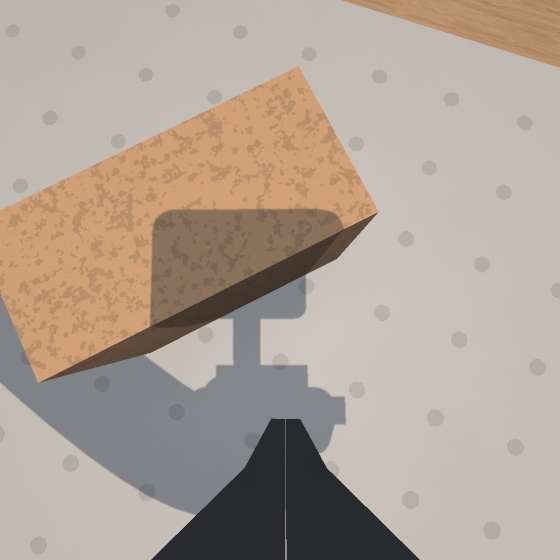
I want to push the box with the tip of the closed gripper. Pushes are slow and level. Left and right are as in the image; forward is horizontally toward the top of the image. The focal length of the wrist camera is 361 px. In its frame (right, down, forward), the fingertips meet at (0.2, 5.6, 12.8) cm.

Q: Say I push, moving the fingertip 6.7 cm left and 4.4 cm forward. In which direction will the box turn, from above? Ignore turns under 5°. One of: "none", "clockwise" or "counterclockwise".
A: clockwise

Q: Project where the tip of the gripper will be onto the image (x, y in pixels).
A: (105, 312)

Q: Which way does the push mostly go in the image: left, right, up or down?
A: left

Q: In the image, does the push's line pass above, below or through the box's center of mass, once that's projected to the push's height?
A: Below it

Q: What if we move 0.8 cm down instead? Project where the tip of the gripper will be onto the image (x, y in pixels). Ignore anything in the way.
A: (285, 429)

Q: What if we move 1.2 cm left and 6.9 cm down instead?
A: (262, 395)

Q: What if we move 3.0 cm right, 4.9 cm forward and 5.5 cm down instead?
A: (343, 304)

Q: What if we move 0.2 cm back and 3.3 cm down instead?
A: (285, 417)

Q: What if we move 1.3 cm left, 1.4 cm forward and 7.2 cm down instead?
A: (261, 367)

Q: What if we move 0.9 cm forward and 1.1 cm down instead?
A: (285, 402)

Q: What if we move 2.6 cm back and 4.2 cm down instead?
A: (285, 464)
